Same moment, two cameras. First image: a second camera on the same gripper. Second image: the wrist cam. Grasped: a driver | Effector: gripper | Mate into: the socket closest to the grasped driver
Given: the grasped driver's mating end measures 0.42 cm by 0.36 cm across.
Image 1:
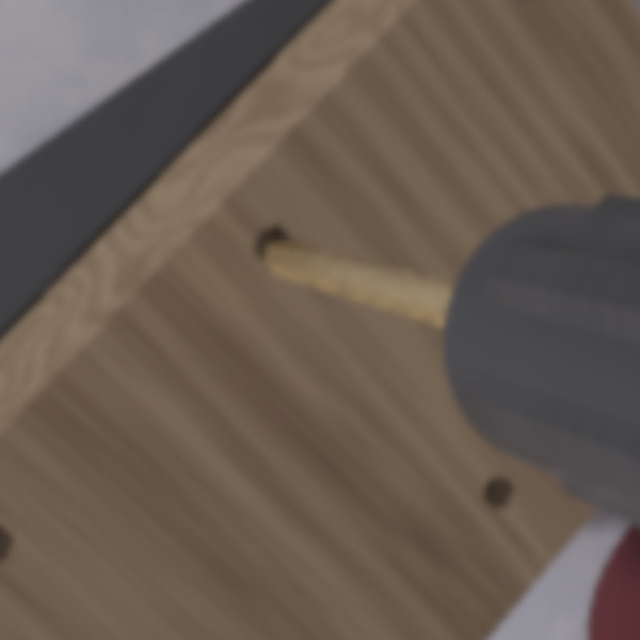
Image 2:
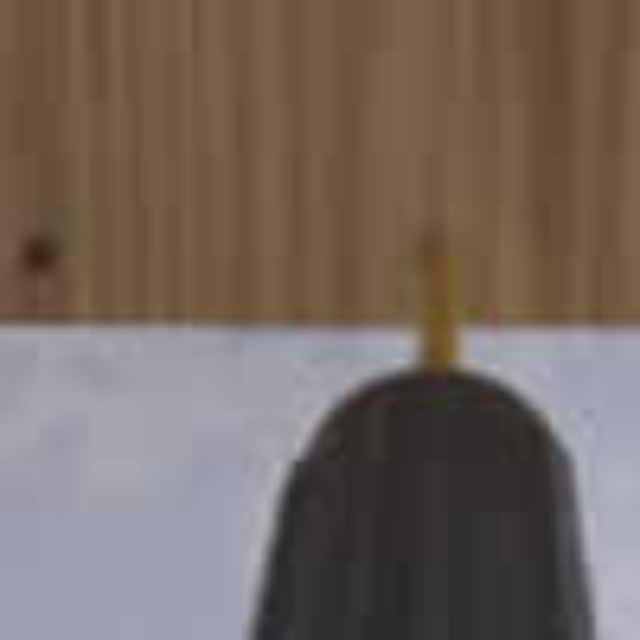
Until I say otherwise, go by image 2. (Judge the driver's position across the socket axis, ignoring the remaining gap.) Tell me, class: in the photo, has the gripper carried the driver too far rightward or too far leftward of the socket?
It has carried it too far rightward.

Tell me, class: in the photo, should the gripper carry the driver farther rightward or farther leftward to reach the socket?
It should carry it farther leftward.

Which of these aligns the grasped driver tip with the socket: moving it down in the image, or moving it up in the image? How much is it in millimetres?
down, 0.8 mm

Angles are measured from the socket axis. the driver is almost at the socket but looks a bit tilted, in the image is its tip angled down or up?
its tip is angled up.

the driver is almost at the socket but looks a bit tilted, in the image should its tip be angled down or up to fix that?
its tip should be angled down.

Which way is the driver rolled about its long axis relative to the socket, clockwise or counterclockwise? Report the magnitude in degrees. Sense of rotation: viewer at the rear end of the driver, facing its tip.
Unclear from this view: probably between 4 deg clockwise and 26 deg counterclockwise. A closer look or another angle would help.

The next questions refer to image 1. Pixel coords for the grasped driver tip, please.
x=279, y=257

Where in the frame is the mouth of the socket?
x=274, y=245

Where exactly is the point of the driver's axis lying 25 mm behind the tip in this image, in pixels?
x=359, y=279

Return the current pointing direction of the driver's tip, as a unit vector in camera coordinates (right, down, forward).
[-0.50, -0.17, 0.85]

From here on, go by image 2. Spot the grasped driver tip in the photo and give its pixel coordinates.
x=443, y=251

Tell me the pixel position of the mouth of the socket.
x=436, y=256

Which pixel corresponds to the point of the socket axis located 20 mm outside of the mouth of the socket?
x=427, y=284

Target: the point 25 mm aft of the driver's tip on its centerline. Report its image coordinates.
x=440, y=319

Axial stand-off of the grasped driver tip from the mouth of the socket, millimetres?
1.4 mm

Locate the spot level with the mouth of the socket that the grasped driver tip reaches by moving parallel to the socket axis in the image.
x=443, y=249

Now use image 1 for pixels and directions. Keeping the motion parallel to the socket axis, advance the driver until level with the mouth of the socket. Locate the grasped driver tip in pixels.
x=274, y=255
